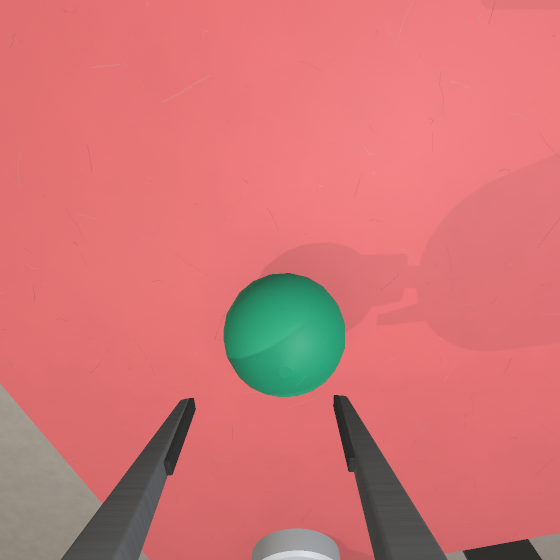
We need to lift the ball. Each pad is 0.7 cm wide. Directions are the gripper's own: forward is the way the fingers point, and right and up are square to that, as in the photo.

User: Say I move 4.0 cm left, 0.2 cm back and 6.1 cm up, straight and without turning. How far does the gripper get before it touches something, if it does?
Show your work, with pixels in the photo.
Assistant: Path of the gripper's tip: (264, 401) to (160, 290)
Height above the table: 6.1 cm to 6.2 cm
After 1.3 cm, a finger hits the ball at (320, 376).
Answer: About 1.3 cm

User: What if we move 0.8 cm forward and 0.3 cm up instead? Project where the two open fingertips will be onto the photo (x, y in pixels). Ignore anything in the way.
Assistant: (198, 386) and (330, 383)

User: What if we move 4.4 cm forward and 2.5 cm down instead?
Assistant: (218, 381) and (319, 379)

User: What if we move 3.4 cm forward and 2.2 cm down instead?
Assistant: (214, 388) and (321, 385)
